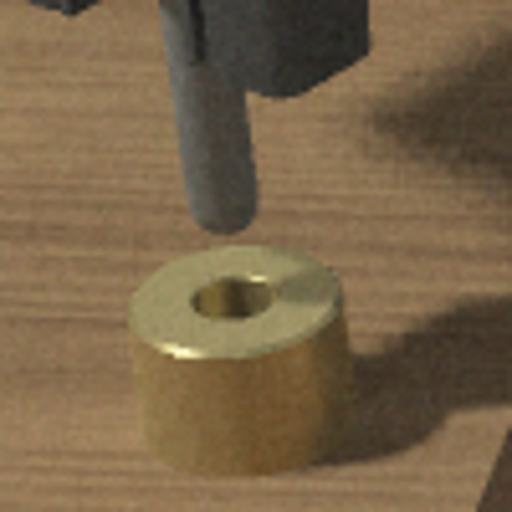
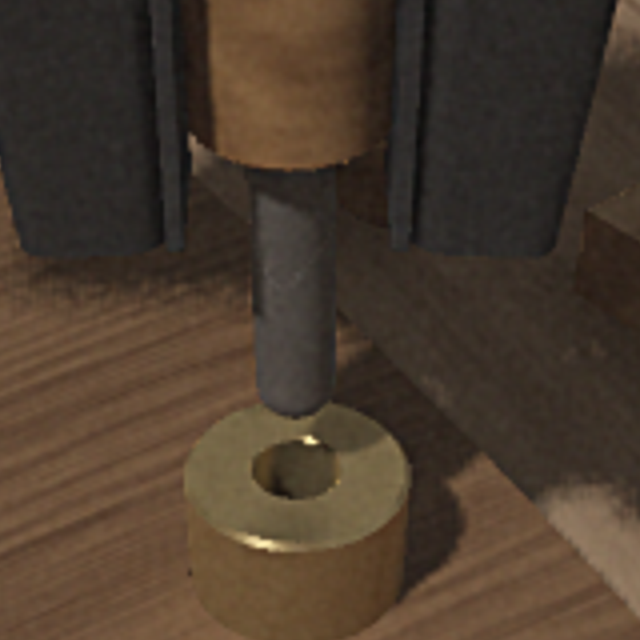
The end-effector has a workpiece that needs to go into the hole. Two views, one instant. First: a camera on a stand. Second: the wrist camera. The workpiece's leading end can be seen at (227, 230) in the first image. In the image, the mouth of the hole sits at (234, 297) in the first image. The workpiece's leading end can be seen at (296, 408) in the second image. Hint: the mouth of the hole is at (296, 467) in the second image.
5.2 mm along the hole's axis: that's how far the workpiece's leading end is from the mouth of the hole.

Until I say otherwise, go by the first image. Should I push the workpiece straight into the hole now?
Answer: Yes. It's lined up and straight, so push it straight in.
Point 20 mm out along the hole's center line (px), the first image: (201, 39)
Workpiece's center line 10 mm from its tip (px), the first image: (209, 101)
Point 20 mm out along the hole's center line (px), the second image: (295, 225)
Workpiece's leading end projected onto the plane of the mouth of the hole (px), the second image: (296, 466)
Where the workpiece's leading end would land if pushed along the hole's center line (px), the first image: (236, 296)
